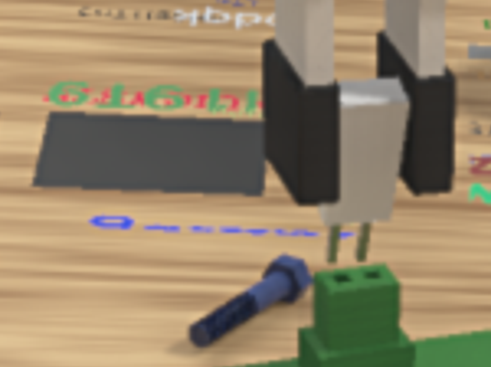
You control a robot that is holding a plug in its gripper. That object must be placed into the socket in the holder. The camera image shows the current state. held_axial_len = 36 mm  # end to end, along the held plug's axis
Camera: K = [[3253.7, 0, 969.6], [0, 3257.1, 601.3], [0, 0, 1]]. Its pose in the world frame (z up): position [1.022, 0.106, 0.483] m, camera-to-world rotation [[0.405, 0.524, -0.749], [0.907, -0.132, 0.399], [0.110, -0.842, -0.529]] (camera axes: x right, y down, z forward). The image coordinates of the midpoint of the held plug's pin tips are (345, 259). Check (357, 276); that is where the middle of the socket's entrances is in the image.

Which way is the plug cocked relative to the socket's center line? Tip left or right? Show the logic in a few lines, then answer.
Tip at (345, 259)
30 mm back along its center line: (366, 118)
If it were straight, that would be at (347, 92)
The difference has a component of 19.1 px right
At about 6.36 px/mm, that's 19.1 / 6.36 = 3.0 mm
Its upper end leans asin(3.0 / 30) = 6° that way, so its tip points left
So: Left
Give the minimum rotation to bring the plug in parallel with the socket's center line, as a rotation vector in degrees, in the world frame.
[2, -16, 0]
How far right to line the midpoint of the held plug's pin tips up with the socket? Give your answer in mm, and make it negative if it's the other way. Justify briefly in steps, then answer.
Tip at (345, 259), socket at (357, 276)
Gap along the axis ≈ 3.3 mm
Pushed straight in, it lands at (345, 277)
Its miss has a component of 11.8 px left
Scale that way ≈ 6.12 px/mm
Offset = 11.8 / 6.12 = 1.9 mm
So: 1.9
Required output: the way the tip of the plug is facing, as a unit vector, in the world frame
[-0.27, -0.03, -0.96]
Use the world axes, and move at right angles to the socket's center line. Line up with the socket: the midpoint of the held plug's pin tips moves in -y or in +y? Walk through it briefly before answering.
Move right ≈ 1.9 mm, along [0.26, 0.96, 0.00]
Move away from the camera ≈ 0.6 mm, along [-0.96, 0.26, 0.00]
y: 1.9 × 0.96 + 0.6 × 0.26 = 2.0 mm
So: +y
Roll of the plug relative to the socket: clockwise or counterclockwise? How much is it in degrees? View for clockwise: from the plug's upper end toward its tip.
Unclear from this view: probably between 16 degrees clockwise and 22 degrees counterclockwise. I'd look again from closer, or from another side.
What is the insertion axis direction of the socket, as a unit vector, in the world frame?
[0.00, 0.00, -1.00]
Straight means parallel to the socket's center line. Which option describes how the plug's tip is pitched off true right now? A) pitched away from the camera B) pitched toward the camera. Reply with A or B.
A
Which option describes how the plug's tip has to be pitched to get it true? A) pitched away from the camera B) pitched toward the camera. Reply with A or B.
B
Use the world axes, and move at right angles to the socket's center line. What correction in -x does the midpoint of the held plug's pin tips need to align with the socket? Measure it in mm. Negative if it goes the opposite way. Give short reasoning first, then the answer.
Move right ≈ 1.9 mm, along [0.26, 0.96, 0.00]
Move away from the camera ≈ 0.6 mm, along [-0.96, 0.26, 0.00]
x: 1.9 × 0.26 + 0.6 × -0.96 = -0.1 mm
So: 0.1
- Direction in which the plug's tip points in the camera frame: [-0.24, 0.67, 0.70]
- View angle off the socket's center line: 63 degrees
